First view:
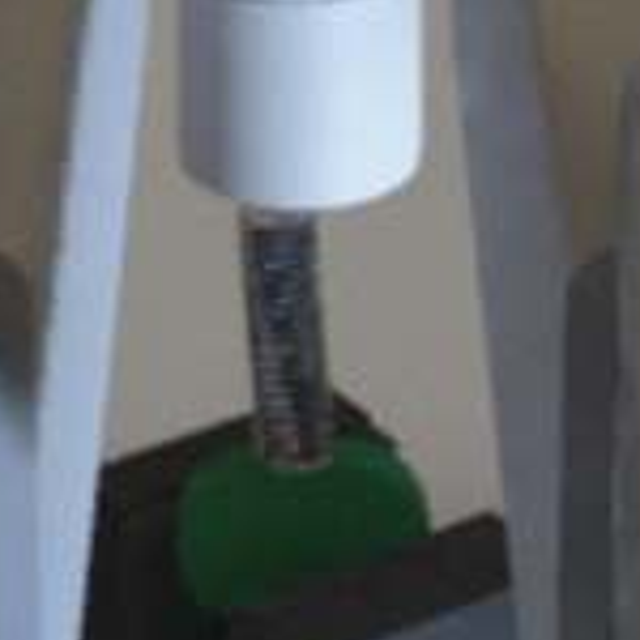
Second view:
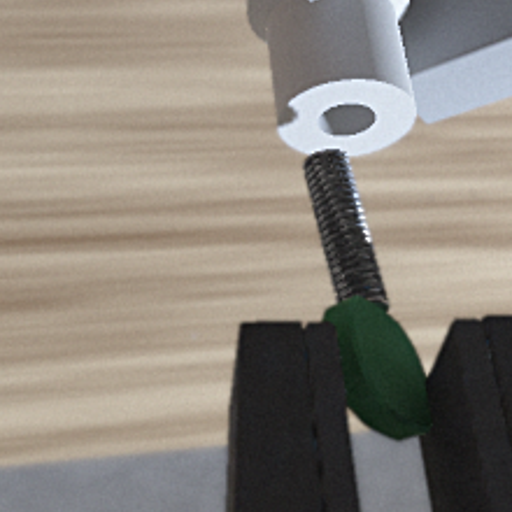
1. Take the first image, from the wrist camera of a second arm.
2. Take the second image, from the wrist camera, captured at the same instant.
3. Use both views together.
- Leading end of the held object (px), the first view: [275, 207]
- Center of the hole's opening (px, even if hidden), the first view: [298, 154]
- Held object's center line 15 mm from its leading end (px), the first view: [299, 491]
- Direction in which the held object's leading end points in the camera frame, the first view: [-0.08, -0.98, -0.20]
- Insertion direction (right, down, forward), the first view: [0.00, -0.96, -0.27]
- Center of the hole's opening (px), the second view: [346, 120]
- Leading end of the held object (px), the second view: [324, 160]
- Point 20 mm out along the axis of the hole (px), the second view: [384, 352]
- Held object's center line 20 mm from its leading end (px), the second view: [390, 405]
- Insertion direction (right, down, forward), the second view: [-0.02, -0.75, 0.66]
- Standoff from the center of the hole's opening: 4 mm
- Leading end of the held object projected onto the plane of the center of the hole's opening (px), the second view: [319, 122]
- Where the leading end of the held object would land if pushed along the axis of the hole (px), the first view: [275, 136]

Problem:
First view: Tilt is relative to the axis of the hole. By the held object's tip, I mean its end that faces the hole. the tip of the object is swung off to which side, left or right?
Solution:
left

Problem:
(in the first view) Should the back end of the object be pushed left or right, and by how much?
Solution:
Left, 4°

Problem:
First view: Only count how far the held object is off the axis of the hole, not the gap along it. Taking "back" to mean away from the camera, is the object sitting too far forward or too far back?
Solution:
too far back

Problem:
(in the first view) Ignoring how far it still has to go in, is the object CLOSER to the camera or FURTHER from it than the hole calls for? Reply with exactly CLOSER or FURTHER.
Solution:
FURTHER

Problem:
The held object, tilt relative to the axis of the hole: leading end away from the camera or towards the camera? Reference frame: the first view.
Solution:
Away

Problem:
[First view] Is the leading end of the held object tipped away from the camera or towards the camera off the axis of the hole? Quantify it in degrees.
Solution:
Away, 4 degrees
